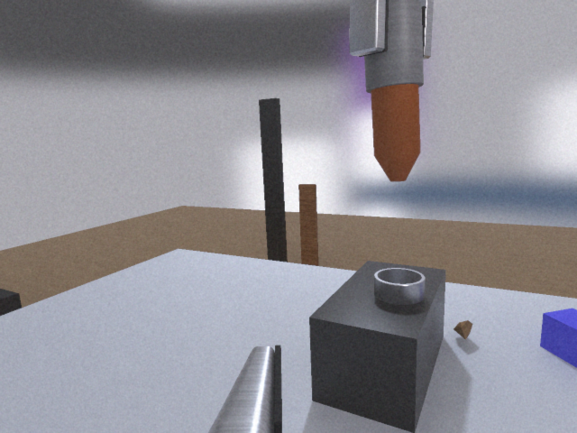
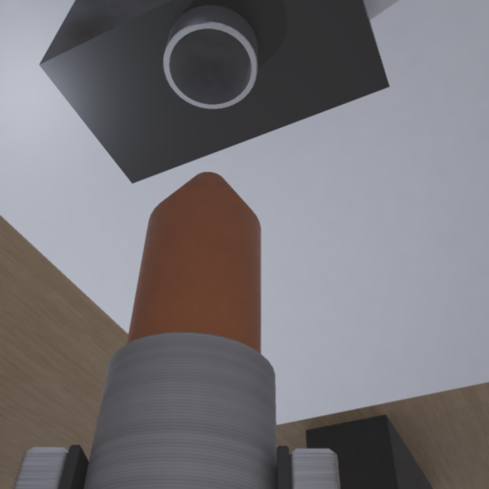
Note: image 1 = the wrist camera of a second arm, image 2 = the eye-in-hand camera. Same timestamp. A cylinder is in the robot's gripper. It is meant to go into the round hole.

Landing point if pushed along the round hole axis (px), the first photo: [396, 277]
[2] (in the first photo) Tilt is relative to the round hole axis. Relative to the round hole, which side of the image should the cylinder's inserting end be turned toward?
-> Left
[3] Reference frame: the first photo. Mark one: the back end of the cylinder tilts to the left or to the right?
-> left
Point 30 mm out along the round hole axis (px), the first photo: [399, 233]
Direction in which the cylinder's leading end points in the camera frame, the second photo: [0.02, -0.76, 0.65]
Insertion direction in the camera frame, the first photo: [0.04, 0.98, 0.20]
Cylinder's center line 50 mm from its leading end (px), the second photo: [195, 341]
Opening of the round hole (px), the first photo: [399, 276]
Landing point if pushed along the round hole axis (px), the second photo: [221, 65]
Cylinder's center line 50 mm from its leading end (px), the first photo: [394, 101]
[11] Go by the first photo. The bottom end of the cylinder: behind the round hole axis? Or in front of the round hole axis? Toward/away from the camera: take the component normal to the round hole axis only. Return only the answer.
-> In front
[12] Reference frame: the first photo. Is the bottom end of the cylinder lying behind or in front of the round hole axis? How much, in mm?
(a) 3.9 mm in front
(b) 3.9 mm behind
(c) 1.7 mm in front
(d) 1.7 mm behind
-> a
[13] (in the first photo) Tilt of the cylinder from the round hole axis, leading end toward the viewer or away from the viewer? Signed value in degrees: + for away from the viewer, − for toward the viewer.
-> -2
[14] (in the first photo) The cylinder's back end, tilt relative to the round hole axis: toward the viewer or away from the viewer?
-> Away
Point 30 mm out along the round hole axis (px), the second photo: [204, 114]
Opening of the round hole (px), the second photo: [210, 68]
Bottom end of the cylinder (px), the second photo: [208, 184]
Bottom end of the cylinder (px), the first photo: [397, 181]
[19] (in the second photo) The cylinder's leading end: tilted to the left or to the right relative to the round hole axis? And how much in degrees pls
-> Left, 1°
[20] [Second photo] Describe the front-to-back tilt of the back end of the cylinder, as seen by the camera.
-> Leaning away from the camera
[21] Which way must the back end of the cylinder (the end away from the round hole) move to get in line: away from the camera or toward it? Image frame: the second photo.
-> Toward it
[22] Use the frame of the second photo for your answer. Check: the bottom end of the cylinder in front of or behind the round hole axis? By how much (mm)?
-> In front, 1.7 mm
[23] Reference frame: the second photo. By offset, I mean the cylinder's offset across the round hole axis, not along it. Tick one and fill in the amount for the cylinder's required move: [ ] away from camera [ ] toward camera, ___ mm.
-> Away from camera, 1.7 mm
